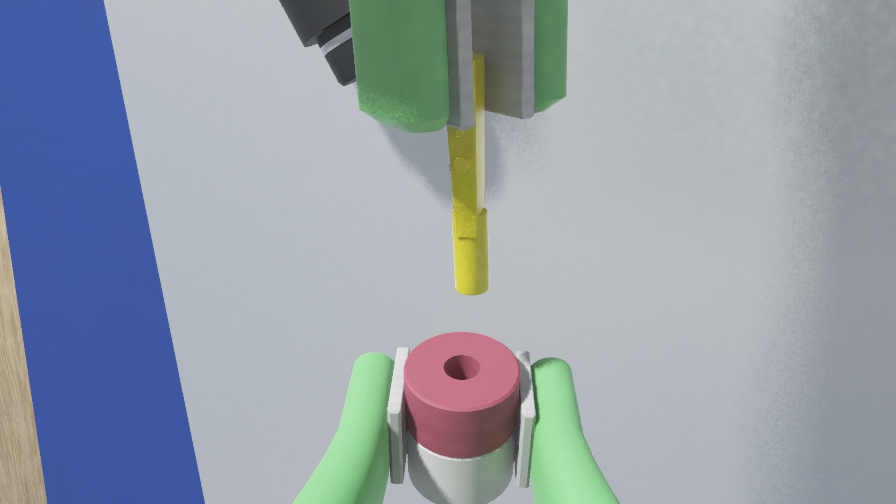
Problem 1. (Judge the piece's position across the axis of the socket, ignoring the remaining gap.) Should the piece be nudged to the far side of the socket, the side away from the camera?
No

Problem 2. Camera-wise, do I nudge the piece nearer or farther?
nearer

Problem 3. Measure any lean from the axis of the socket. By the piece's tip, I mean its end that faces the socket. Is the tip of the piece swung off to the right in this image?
Yes.

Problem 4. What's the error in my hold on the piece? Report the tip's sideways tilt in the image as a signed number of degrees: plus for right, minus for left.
3°

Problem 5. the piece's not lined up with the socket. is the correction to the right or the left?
to the left

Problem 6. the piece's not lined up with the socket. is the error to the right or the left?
to the right

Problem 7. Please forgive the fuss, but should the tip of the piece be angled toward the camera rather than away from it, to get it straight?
No

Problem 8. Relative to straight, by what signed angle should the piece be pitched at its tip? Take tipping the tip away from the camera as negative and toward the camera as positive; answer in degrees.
-10°

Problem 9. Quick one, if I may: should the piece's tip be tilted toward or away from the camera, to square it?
Away
